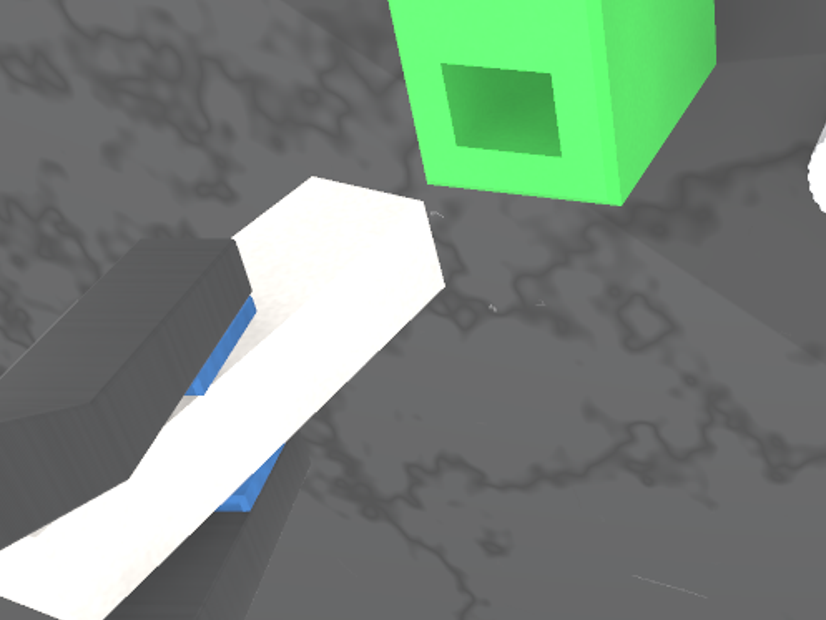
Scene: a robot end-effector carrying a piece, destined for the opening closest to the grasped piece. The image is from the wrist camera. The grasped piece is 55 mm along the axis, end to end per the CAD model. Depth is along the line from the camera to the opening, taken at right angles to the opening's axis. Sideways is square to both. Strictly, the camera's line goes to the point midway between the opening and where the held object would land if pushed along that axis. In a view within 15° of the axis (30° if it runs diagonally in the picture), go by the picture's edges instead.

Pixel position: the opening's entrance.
(502, 111)

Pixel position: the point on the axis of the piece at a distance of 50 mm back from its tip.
(42, 521)

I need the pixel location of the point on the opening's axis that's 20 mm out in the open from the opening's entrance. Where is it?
(438, 178)

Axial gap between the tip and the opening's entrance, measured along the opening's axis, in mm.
33.1 mm

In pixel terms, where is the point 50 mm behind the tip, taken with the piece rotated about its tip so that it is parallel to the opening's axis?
(105, 519)

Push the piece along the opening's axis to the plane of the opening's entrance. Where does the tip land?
(496, 109)

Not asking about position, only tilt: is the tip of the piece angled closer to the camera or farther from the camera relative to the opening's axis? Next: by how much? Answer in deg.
closer, 9°

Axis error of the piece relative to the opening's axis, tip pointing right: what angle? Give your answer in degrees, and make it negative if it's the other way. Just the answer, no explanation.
4

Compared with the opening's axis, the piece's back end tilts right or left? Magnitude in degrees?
left, 4°
